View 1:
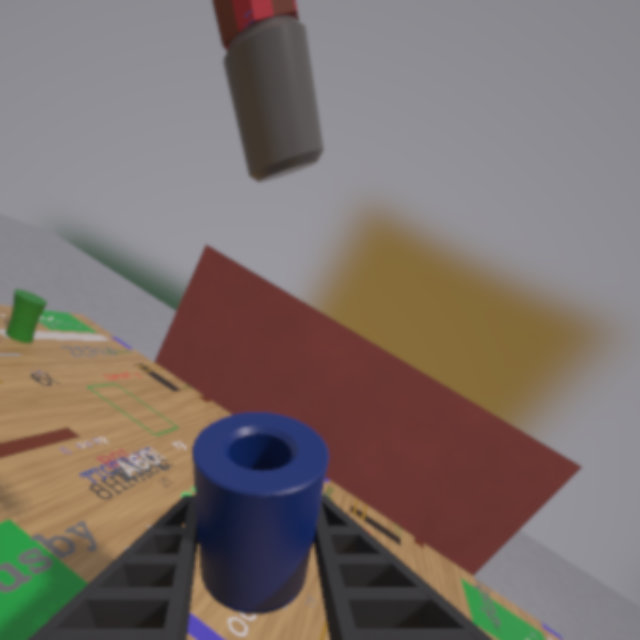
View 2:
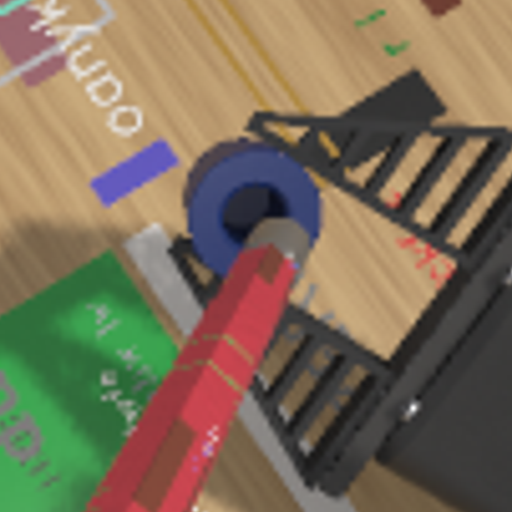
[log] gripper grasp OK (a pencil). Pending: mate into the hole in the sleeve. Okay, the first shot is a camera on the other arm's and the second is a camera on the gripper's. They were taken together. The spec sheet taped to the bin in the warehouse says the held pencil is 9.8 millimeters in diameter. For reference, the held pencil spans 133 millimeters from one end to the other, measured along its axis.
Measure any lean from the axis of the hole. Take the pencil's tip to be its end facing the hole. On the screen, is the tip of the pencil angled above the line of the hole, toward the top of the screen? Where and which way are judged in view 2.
Yes
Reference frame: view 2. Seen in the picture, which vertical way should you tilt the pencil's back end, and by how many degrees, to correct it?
Up, 11°
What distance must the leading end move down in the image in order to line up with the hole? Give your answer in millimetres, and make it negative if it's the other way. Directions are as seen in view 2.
1.6
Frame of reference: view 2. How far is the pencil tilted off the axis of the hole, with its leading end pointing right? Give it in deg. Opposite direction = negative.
15
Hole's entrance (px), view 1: (260, 446)
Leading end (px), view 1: (287, 172)
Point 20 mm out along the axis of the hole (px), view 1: (266, 348)
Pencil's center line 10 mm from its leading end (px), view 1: (268, 73)
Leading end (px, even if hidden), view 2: (280, 244)
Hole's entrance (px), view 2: (254, 218)
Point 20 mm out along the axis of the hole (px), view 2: (264, 233)
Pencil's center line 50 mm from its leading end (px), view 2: (209, 380)
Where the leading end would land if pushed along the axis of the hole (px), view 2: (255, 210)
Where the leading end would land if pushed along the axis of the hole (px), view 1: (267, 444)
